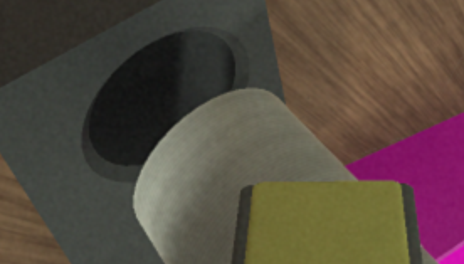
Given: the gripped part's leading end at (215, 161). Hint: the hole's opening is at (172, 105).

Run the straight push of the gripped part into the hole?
Yes. It's lined up and straight, so push it straight in.
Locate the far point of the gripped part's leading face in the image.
(243, 197)
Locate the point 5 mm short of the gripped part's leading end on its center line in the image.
(231, 181)
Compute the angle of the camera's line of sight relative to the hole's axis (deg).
49
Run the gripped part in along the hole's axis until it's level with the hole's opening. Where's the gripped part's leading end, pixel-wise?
(172, 106)
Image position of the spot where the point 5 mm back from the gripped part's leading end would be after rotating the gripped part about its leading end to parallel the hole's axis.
(231, 181)
